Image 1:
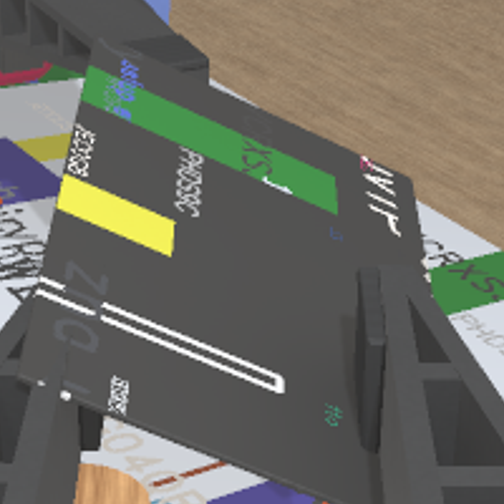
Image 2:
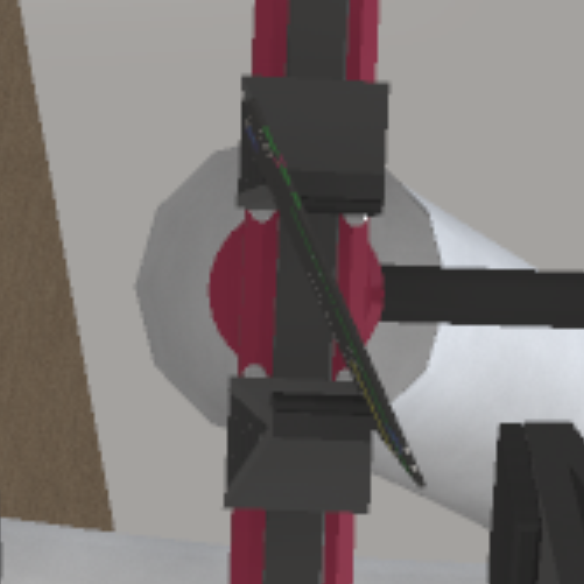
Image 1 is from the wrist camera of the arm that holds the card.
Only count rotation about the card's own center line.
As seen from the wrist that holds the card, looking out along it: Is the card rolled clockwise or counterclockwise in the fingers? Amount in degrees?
Clockwise, 26 degrees

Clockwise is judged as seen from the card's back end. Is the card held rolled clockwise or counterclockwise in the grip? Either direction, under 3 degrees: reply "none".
Clockwise

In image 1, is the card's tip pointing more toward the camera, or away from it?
Away
